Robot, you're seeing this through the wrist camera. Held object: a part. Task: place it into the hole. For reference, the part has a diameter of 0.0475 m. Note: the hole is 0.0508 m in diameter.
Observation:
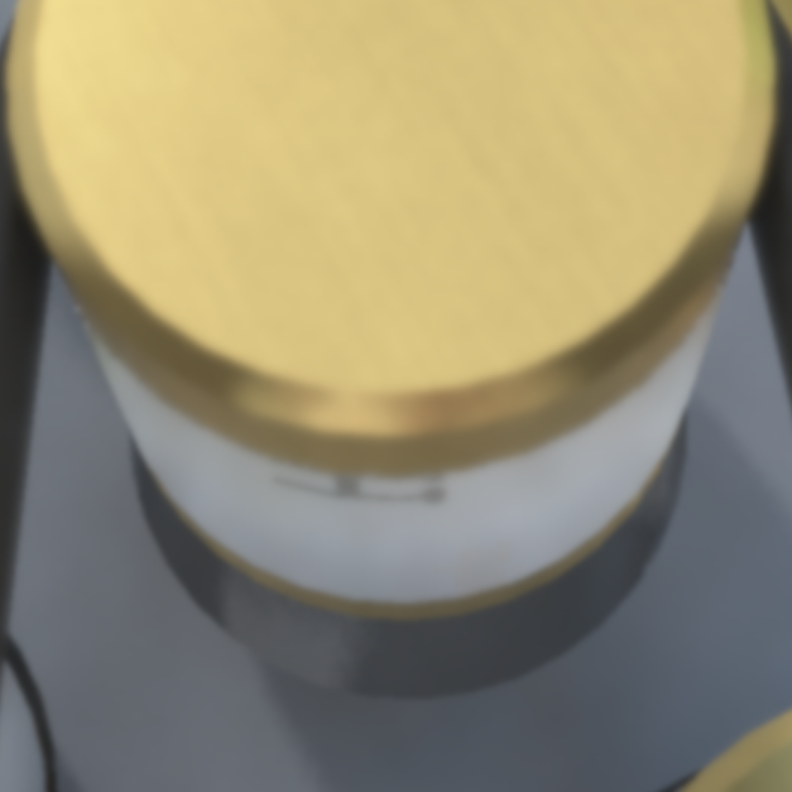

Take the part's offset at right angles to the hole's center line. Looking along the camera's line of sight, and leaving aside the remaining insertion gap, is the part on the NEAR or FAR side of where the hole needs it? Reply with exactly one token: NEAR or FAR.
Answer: FAR

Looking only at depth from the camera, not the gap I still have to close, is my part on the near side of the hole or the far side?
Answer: It's on the far side.

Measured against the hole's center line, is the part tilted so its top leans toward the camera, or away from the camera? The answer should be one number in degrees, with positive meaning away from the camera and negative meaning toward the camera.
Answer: -1

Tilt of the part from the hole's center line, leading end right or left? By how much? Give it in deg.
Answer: Right, 3°

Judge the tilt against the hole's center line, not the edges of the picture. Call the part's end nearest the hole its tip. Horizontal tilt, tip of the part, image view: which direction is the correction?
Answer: Left

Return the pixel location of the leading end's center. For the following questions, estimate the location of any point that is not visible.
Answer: [407, 342]

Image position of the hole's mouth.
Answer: [411, 417]

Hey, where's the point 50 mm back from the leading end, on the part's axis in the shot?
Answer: [396, 113]

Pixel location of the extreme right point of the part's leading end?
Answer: [662, 376]

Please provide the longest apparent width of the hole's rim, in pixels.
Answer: 557 px

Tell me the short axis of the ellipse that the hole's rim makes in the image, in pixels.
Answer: 535 px

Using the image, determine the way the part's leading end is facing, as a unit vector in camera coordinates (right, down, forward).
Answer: [-0.04, 0.37, 0.93]

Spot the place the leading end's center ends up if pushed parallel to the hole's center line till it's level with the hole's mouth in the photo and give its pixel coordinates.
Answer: [398, 403]

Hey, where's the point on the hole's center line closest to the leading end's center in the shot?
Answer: [421, 357]
